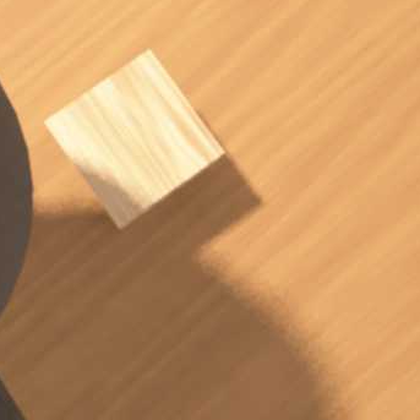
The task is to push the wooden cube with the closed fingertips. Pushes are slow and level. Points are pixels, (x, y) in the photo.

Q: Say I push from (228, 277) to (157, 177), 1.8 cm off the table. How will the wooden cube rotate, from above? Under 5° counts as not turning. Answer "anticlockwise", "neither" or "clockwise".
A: neither
